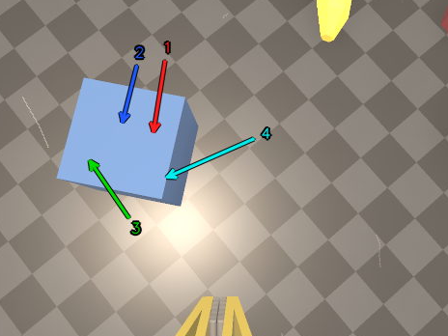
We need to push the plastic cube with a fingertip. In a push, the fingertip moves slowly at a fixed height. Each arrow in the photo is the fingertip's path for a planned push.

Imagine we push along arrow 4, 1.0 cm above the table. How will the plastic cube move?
It slides, and turns clockwise by about 30° (seen from above).
